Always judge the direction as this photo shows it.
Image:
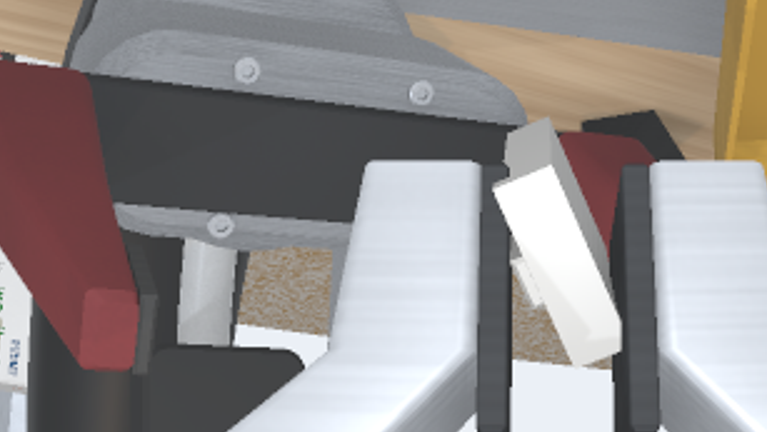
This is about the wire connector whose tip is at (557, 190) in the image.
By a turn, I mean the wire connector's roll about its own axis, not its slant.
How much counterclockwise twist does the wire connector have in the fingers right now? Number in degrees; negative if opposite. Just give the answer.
23
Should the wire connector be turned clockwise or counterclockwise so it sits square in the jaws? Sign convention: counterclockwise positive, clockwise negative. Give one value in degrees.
-23
